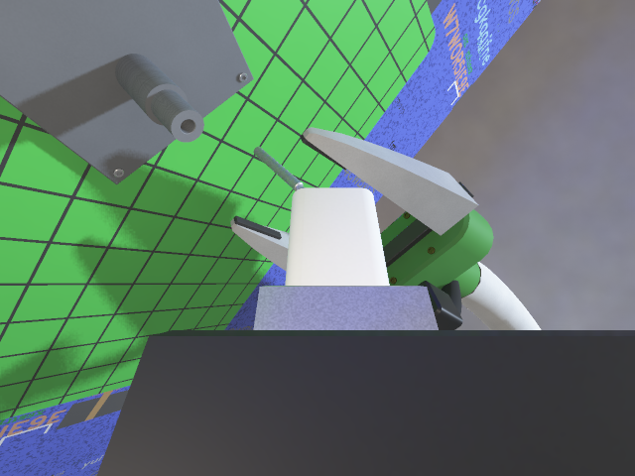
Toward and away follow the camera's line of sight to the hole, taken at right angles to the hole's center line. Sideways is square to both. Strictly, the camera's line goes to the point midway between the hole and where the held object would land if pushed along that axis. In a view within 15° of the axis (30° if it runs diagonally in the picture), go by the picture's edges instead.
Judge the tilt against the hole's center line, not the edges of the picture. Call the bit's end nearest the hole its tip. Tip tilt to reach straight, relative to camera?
7° toward the camera.
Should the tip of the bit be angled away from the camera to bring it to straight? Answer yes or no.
no
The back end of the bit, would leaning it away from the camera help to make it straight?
Yes
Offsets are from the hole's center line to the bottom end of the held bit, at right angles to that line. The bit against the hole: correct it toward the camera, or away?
toward the camera
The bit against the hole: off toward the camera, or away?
away
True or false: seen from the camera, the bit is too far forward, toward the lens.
False
